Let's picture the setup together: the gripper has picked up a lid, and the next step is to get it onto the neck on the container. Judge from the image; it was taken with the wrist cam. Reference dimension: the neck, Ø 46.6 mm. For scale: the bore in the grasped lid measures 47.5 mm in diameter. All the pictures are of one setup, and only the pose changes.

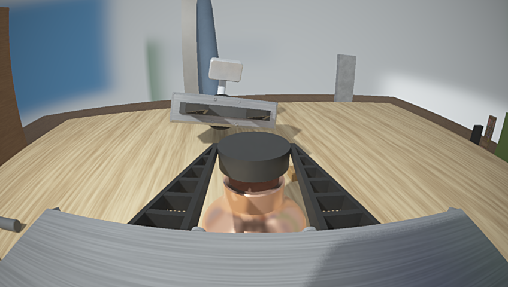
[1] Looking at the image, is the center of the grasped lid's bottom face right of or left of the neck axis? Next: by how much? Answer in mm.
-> 0 mm

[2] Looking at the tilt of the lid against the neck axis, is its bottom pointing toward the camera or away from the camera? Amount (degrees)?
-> 0 degrees

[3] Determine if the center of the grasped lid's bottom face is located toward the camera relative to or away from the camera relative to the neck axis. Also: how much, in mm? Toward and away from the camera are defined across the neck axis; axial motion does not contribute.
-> 0 mm

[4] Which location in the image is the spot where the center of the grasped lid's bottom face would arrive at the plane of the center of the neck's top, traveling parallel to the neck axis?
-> (253, 177)

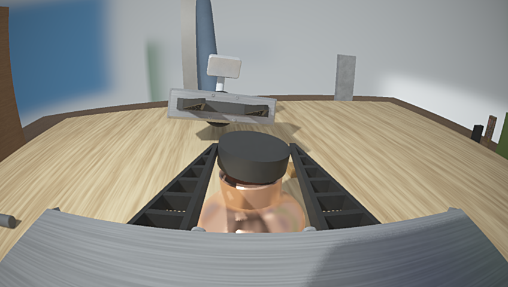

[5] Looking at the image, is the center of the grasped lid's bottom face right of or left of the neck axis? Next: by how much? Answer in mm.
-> right, 1 mm

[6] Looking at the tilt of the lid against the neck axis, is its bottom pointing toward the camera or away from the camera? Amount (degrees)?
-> away, 1 degree

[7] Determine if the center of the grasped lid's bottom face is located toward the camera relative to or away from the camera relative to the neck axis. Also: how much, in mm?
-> away, 3 mm

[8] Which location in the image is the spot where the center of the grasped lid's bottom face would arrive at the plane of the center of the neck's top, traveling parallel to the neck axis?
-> (251, 168)

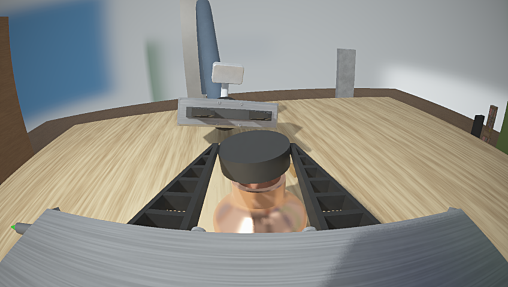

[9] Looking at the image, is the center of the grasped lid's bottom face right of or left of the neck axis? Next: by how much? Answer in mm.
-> left, 2 mm

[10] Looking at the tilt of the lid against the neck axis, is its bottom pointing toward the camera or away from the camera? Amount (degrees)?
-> away, 2 degrees

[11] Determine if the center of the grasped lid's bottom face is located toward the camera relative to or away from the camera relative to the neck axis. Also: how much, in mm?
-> toward, 18 mm

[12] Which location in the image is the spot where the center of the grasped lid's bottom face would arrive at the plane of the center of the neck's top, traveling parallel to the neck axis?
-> (256, 188)

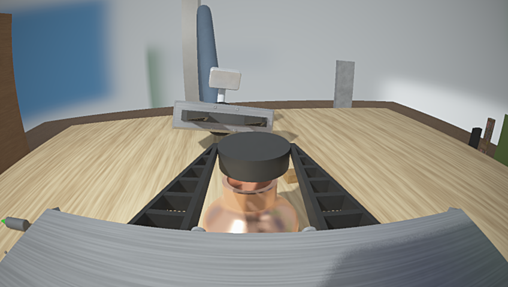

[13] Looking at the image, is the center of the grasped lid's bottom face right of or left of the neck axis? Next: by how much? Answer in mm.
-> right, 3 mm

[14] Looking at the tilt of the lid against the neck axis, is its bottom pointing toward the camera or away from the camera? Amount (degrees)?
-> away, 2 degrees

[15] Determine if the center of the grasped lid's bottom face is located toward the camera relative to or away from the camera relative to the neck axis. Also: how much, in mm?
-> toward, 16 mm

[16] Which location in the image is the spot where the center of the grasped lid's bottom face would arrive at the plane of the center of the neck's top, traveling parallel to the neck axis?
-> (254, 188)

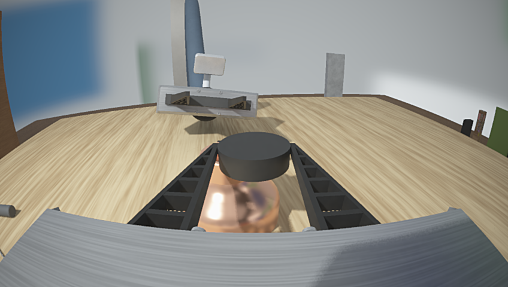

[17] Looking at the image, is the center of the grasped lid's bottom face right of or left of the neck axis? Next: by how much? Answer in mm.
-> right, 20 mm

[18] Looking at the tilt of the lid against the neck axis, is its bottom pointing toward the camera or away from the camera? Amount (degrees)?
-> toward, 1 degree

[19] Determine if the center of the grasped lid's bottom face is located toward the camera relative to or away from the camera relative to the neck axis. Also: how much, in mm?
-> toward, 24 mm

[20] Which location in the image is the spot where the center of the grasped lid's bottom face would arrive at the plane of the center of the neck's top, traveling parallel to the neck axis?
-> (254, 164)

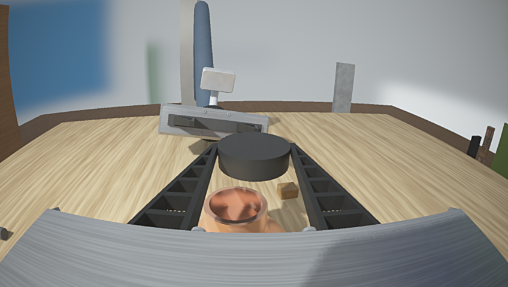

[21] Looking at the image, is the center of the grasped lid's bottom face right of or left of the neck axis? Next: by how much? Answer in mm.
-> right, 13 mm

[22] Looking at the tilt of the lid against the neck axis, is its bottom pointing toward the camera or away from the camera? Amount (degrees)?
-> 0 degrees

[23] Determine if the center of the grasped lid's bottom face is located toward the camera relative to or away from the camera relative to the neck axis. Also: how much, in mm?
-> away, 16 mm

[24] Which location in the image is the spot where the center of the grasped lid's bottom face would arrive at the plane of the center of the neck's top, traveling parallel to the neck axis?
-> (252, 190)

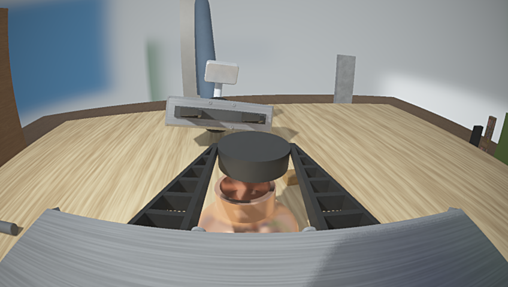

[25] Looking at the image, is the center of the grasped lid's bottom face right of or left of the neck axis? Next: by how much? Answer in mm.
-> right, 6 mm

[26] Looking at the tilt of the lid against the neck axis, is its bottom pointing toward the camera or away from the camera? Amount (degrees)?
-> away, 1 degree

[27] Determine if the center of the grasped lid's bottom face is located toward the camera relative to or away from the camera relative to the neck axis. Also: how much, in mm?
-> away, 4 mm

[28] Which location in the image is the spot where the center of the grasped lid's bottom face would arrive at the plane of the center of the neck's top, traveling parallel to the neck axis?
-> (253, 181)

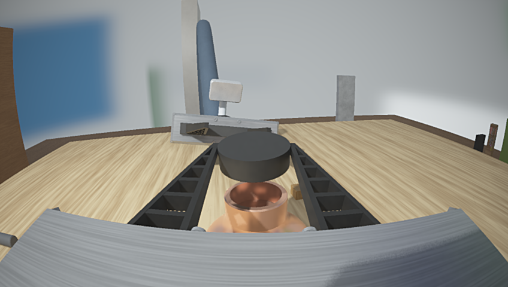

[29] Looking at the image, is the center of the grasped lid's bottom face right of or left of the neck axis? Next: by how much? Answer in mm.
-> 0 mm

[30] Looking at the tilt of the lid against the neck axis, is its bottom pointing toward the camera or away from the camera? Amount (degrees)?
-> away, 6 degrees

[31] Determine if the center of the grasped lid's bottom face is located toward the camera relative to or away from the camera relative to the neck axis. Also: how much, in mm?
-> away, 9 mm

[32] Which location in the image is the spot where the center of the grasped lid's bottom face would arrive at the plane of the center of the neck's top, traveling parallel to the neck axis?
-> (255, 187)
